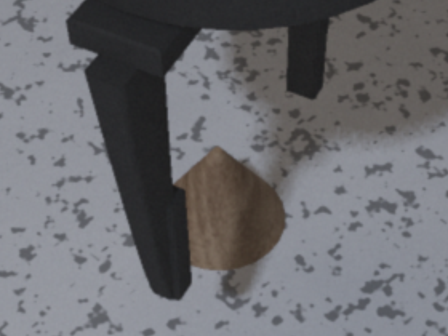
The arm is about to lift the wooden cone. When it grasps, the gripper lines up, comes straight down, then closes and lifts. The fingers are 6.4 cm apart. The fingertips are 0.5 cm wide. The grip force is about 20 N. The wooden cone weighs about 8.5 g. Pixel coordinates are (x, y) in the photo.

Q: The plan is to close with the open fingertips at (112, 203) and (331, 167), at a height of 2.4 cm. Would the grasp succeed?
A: No
